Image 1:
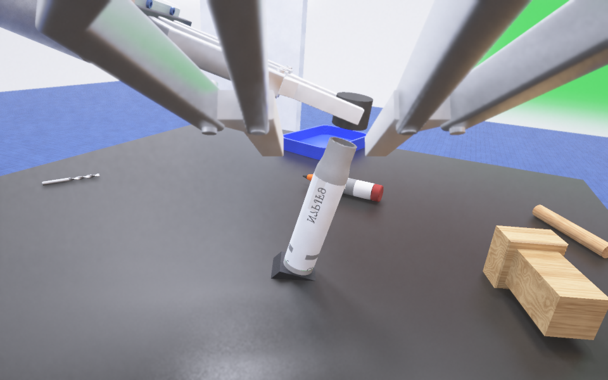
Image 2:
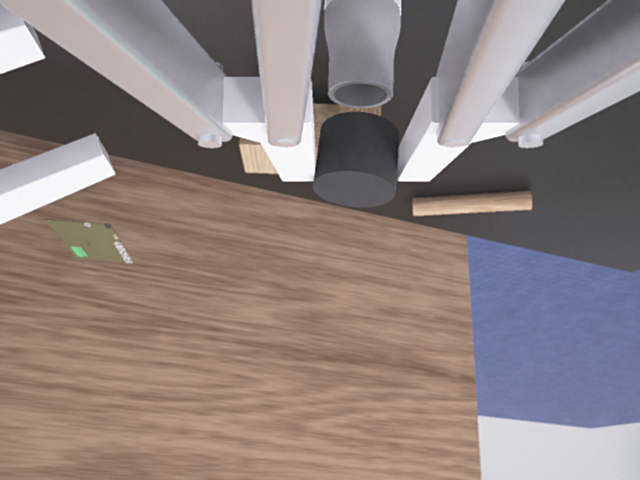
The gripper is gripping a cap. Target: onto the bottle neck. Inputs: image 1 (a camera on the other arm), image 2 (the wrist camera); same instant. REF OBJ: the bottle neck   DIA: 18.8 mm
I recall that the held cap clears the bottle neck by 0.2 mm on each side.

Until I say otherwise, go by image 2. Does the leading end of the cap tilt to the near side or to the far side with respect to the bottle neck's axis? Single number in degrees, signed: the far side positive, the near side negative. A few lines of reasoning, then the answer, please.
Leading end at (359, 133)
10 mm back along its center line: (356, 164)
If it were straight, that would be at (359, 166)
The difference has a component of 1.9 px to the near side
At about 1.1 px/mm, that's 1.9 / 1.1 = 1.7 mm
Its tail end leans asin(1.7 / 10) = 10° that way, so its leading end points to the far side
Answer: 10

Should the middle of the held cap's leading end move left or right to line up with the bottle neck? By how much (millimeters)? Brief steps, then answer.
Leading end at (359, 133), bottle neck at (360, 95)
Gap along the axis ≈ 11.6 mm
Pushed straight on, it lands at (360, 95)
Its miss has a component of 0.5 px right
Scale that way ≈ 3.47 px/mm
Offset = 0.5 / 3.47 = 0.1 mm
Answer: left, 0.1 mm

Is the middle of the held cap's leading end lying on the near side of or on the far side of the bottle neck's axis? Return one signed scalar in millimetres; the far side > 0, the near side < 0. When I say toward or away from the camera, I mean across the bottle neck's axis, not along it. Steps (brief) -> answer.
Image 2: leading end at (359, 133), bottle neck at (360, 95)
Image 1: leading end at (349, 125), bottle neck at (343, 142)
Let g be the gap along the axis, d the offset away from image 2's camera, and s the offset to the right in image 2
s ≈ 0.1 mm
In image 2 it looks 10.5 mm out along the axis: 0.91 g + 0.42 d = 10.5
In image 1 it looks -0.1 mm across the axis (right is positive): 0.98 d - 0.19 s = -0.1
Solving: g = 11.6 mm, d = -0.1 mm
Answer: -0.1

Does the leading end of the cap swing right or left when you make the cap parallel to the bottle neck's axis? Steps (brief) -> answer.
Leading end at (359, 133)
10 mm back along its center line: (356, 164)
If it were straight, that would be at (359, 166)
The difference has a component of 2.5 px left
At about 3.57 px/mm, that's 2.5 / 3.57 = 0.7 mm
Its tail end leans asin(0.7 / 10) = 4° that way, so its leading end points right
Answer: left
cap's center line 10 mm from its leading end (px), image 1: (352, 109)
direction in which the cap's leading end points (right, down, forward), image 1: [-0.13, 0.89, 0.44]
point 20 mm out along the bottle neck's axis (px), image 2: (358, 161)
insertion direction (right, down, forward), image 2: [0.04, -0.98, 0.19]
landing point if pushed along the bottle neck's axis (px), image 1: (343, 141)
